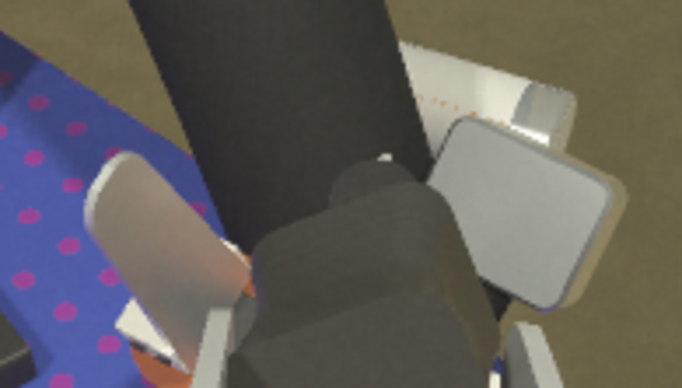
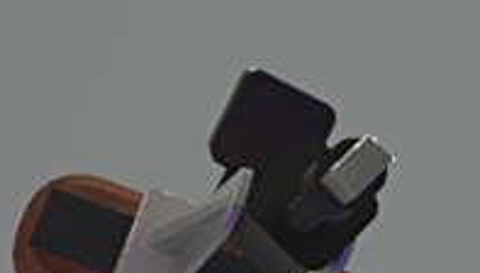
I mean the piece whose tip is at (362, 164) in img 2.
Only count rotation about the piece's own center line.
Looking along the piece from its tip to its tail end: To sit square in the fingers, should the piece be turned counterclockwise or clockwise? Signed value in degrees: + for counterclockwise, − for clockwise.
26
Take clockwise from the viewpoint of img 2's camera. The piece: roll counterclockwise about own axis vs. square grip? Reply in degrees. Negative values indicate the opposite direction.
-26
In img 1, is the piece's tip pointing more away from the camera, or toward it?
away
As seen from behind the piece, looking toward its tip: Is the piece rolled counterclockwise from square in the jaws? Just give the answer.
yes
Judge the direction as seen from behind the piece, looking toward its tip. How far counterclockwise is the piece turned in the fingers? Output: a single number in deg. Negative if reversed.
26
